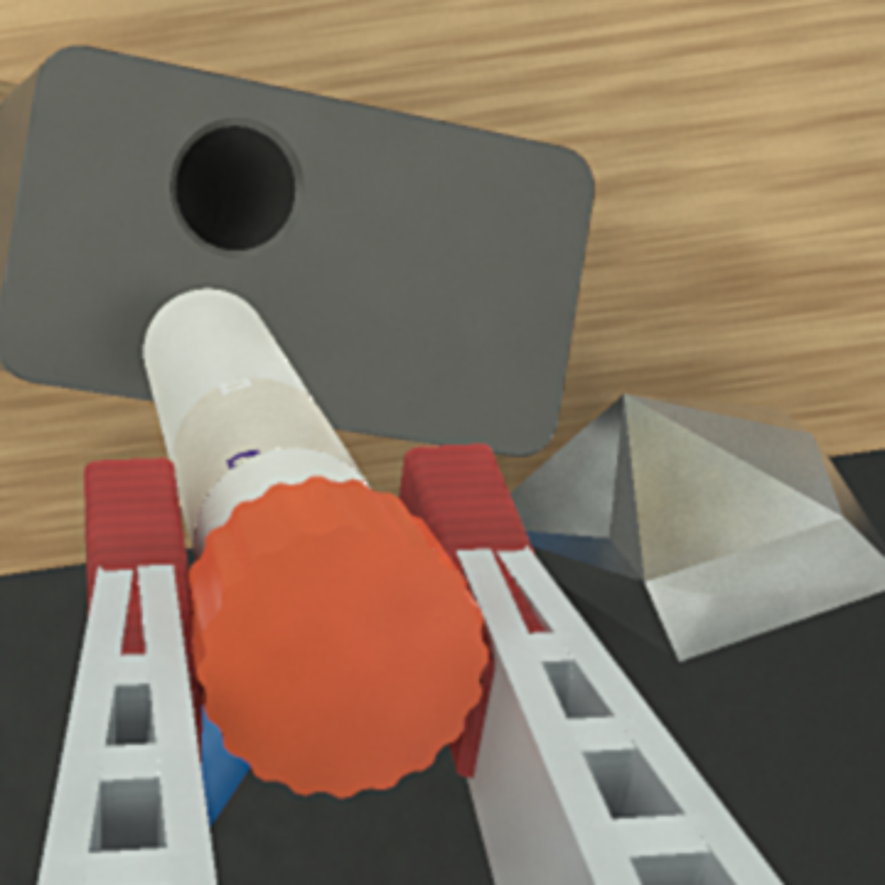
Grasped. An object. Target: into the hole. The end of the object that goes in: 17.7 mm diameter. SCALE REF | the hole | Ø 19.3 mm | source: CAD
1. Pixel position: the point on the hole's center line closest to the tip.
(270, 180)

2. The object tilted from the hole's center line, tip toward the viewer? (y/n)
no

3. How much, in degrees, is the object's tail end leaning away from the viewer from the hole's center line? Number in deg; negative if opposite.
-9

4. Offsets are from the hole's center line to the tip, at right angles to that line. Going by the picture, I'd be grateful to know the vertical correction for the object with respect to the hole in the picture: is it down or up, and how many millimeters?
Up, 23.4 mm

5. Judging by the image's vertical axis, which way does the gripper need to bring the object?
Up

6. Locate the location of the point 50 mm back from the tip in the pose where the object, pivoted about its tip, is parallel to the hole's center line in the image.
(325, 369)

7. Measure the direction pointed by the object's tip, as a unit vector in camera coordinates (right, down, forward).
[-0.08, -0.22, 0.97]

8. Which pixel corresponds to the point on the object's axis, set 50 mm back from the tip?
(253, 458)

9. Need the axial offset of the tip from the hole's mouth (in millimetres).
16.4 mm

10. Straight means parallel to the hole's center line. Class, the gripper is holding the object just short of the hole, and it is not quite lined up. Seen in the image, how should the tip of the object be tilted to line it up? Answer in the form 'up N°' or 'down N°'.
down 11°

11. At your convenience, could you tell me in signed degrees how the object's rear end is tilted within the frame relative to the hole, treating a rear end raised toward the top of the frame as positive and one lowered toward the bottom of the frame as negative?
-11°

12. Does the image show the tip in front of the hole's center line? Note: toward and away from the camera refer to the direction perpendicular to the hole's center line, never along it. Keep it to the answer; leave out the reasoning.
yes

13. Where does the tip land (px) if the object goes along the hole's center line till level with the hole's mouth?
(177, 344)

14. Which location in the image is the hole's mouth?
(238, 188)

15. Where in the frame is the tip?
(205, 348)
